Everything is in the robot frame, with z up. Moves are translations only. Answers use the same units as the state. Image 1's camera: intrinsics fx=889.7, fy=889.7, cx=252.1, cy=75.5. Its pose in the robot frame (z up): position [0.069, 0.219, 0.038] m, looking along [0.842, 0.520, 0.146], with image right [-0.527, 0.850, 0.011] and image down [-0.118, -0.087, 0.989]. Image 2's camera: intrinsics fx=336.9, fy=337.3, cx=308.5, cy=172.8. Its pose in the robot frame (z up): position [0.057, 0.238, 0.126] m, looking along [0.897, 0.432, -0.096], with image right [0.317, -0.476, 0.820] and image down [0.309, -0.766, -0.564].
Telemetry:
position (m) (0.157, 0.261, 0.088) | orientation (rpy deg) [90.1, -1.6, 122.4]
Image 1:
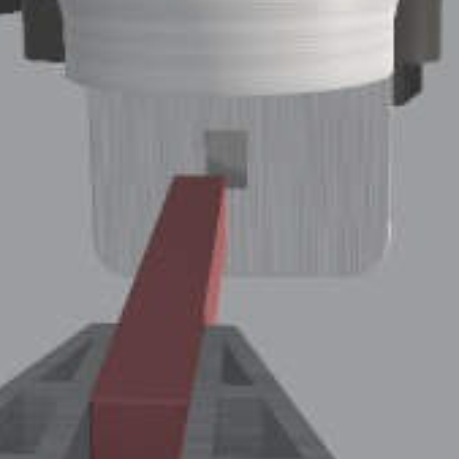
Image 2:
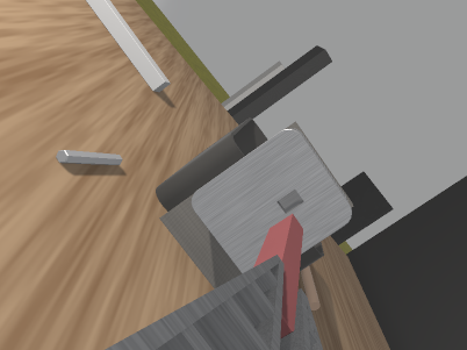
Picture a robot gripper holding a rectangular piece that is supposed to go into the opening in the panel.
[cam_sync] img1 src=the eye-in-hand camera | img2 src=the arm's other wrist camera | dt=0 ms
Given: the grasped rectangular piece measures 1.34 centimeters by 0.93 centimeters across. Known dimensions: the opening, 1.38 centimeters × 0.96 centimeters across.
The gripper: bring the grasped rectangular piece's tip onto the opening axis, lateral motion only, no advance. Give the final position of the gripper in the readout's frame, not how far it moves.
(0.155, 0.264, 0.089)
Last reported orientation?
[90.1, -1.6, 122.4]
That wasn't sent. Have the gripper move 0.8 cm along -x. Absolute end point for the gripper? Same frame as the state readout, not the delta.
(0.149, 0.261, 0.088)
